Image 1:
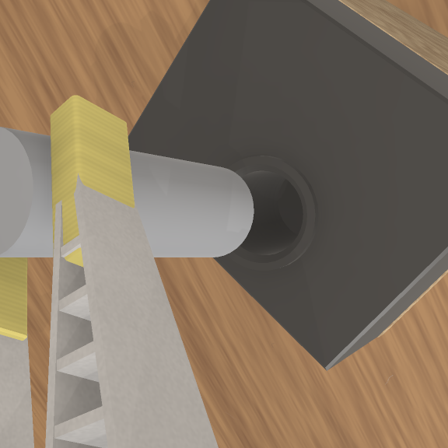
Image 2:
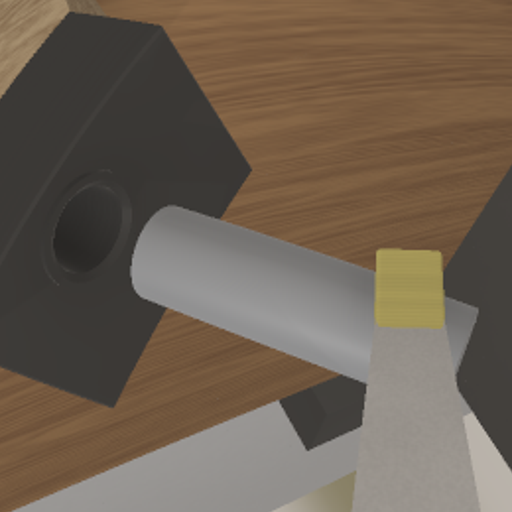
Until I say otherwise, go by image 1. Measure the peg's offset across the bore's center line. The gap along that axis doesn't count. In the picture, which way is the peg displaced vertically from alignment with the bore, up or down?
Up
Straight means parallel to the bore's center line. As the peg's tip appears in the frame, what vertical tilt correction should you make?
Tip tilted up
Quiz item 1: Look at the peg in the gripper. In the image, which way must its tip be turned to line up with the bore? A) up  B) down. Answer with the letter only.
A
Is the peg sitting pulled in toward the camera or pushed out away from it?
Pushed out away from the camera, 1.0 mm.
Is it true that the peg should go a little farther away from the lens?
No
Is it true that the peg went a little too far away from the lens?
Yes
